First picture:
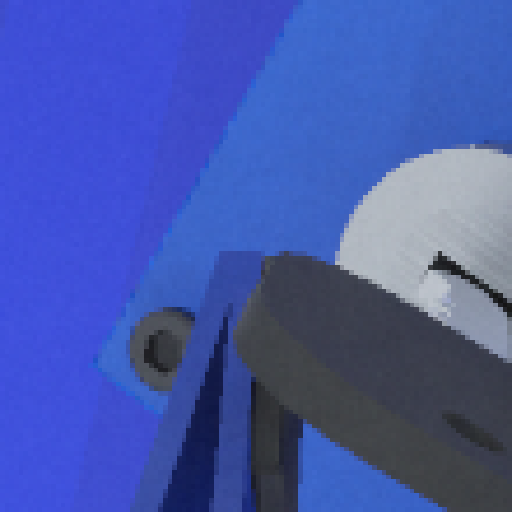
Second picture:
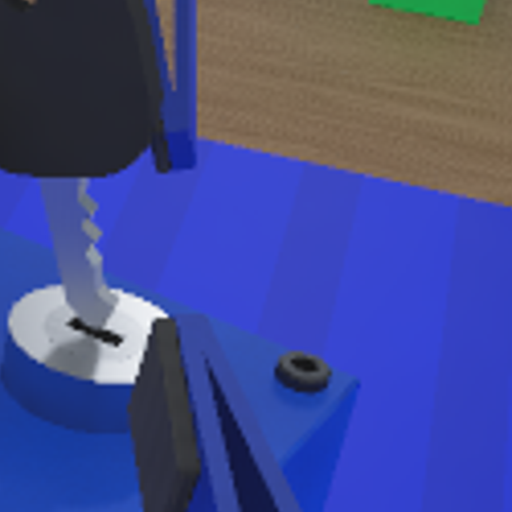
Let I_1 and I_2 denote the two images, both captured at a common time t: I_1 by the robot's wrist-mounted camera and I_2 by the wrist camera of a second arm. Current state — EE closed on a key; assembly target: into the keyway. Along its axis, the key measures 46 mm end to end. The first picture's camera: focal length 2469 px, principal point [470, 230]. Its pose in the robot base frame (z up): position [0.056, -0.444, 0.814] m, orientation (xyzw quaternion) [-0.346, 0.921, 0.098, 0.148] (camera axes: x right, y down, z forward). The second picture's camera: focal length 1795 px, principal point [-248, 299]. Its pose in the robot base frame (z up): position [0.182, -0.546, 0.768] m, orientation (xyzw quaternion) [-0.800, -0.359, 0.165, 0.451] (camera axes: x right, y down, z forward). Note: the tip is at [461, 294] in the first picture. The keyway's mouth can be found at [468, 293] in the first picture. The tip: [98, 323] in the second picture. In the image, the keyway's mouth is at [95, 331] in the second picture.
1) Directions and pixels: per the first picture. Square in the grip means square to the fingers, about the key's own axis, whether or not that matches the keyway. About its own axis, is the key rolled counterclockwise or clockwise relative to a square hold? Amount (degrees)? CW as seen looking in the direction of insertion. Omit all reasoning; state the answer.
clockwise, 32 deg

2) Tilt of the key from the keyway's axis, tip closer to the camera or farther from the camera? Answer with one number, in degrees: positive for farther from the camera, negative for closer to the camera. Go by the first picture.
17

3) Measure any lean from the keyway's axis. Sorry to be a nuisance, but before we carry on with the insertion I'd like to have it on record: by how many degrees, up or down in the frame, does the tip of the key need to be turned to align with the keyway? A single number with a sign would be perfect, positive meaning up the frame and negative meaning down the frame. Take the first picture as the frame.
-12°

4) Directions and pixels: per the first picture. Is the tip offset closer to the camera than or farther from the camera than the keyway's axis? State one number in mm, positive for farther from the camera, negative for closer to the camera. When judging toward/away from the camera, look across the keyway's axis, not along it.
0.1

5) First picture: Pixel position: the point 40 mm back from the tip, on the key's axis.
[458, 453]

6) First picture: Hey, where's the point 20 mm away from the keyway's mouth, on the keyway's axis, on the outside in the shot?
[357, 327]

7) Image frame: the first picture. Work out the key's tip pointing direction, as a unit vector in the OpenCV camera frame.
[0.00, -0.18, 0.98]

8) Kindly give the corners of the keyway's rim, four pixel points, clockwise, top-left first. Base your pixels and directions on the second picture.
[64, 325], [75, 315], [127, 338], [115, 347]

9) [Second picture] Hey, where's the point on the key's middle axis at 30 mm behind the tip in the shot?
[45, 81]

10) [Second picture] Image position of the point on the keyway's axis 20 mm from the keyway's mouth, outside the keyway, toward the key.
[125, 179]

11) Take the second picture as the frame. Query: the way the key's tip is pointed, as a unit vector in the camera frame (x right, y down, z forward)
[0.27, 0.88, 0.40]

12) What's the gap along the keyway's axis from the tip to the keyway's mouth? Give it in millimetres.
1.2 mm

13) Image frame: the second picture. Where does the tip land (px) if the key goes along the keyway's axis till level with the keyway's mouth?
[96, 332]

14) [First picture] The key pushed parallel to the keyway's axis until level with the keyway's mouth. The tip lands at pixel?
[467, 292]
